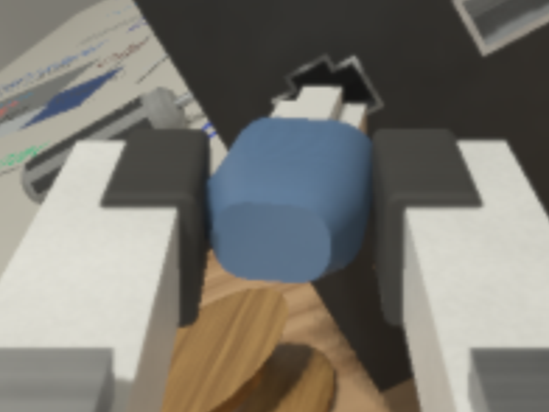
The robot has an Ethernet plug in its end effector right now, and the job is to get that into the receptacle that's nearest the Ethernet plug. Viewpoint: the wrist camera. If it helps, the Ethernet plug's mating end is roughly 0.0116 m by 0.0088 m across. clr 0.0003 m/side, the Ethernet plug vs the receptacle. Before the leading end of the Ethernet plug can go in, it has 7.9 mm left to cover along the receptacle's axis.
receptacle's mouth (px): (327, 103)
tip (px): (323, 125)
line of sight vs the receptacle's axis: 19.7°
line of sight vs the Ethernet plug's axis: 19.8°
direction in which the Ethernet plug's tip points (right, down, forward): [0.17, -0.18, 0.97]
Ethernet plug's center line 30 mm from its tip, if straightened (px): (321, 226)
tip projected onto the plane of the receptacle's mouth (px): (323, 105)
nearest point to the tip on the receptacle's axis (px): (327, 122)

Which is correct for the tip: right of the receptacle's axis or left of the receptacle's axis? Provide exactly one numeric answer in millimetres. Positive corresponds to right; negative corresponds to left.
-0.6

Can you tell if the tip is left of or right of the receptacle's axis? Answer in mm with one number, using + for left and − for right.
0.6

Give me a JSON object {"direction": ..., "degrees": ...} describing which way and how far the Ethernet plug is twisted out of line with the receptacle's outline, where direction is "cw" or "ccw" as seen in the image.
{"direction": "cw", "degrees": 30.1}

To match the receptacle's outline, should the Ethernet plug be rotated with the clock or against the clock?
against

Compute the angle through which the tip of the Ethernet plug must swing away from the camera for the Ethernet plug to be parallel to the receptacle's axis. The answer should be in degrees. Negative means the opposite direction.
-2.7
